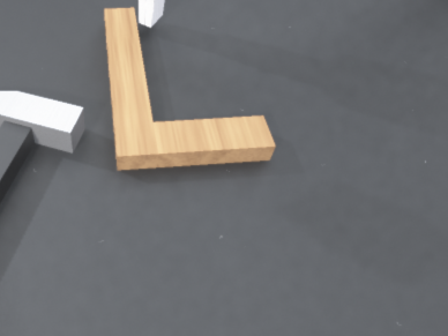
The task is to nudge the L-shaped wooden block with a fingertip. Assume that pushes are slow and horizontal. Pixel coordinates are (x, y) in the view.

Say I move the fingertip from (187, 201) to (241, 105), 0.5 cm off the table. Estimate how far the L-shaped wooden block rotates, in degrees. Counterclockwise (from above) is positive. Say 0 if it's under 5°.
32

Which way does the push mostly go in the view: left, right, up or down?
up
